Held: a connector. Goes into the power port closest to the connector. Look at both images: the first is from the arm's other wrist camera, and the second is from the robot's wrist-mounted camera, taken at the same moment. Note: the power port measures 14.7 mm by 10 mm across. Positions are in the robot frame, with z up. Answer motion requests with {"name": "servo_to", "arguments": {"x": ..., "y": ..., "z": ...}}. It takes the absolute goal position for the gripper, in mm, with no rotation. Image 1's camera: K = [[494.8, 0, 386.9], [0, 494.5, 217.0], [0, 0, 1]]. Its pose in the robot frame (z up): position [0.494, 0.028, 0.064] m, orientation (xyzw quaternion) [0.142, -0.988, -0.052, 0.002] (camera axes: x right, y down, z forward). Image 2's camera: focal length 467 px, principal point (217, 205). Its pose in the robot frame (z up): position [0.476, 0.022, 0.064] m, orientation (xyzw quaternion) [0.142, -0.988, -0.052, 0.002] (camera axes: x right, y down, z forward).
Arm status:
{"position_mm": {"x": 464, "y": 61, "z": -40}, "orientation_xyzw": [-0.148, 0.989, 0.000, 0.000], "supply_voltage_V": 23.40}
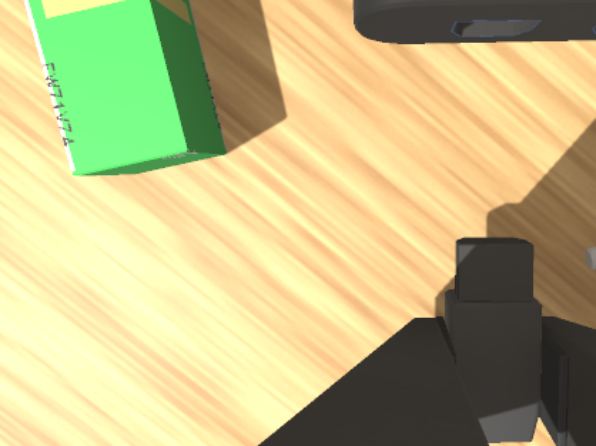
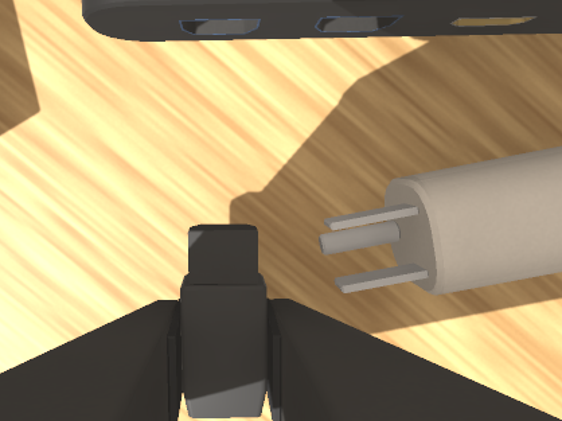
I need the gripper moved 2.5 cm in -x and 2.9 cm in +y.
{"name": "servo_to", "arguments": {"x": 439, "y": 90, "z": -40}}
